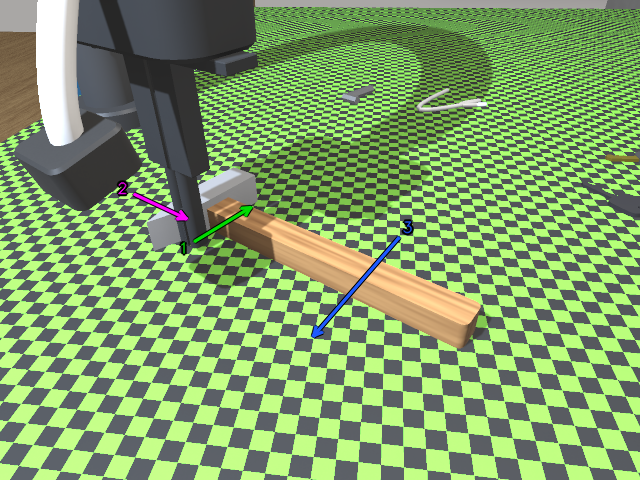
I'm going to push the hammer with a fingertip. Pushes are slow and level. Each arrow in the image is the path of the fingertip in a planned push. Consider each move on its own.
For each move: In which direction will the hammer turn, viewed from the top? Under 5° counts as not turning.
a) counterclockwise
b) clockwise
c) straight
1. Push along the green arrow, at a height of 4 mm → a
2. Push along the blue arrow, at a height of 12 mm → b
